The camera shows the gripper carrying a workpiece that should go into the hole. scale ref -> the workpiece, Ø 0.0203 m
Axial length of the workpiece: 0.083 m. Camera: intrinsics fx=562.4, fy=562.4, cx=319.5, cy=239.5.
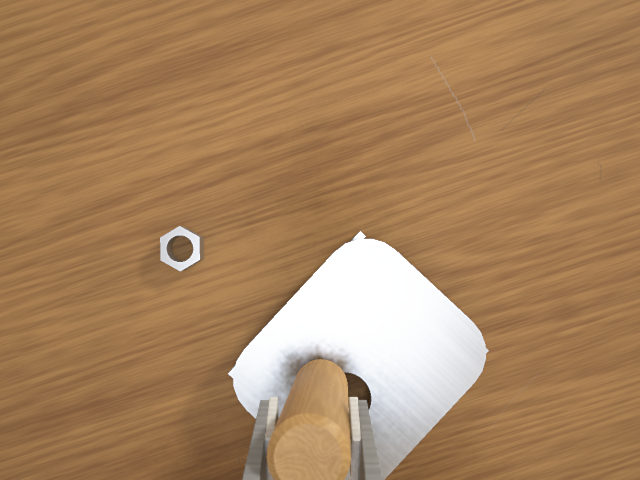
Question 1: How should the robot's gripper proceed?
Tilt the workpiece's tail end 3 degrees away from the viewer, pivoting on its tip. Shift the workpiece 9 mm to the right and 6 mm away from the viewer. Then push it straight in.
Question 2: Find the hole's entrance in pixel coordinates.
x=344, y=398
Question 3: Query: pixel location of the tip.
x=321, y=384
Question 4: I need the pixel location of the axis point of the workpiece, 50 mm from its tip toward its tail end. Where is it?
x=314, y=420
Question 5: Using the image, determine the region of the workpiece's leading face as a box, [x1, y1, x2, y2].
[300, 363, 342, 406]
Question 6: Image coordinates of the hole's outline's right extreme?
x=371, y=397
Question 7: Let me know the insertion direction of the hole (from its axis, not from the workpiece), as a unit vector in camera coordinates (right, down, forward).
[0.01, 0.00, 1.00]
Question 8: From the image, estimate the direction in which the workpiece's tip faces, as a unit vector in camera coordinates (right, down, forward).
[0.04, 0.05, 1.00]
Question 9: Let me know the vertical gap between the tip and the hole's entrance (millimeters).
2 mm
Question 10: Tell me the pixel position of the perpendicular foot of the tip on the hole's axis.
x=344, y=400
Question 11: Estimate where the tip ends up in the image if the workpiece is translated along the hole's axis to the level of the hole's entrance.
x=321, y=383
